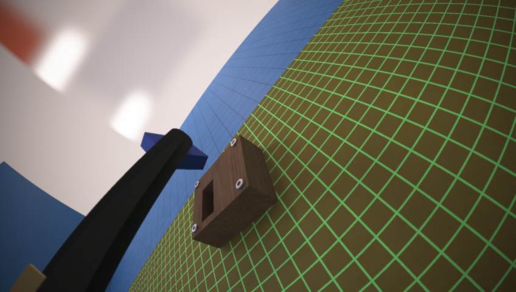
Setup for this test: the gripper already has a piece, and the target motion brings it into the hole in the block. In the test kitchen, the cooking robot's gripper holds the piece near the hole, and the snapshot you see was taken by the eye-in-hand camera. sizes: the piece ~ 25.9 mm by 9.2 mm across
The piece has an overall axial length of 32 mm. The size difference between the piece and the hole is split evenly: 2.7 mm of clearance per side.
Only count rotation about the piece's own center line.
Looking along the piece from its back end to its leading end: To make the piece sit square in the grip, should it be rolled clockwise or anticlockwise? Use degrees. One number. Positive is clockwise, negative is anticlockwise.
20.5
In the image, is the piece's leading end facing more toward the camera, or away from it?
Away
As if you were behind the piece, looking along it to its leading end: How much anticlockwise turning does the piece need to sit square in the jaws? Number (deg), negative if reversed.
-20.5
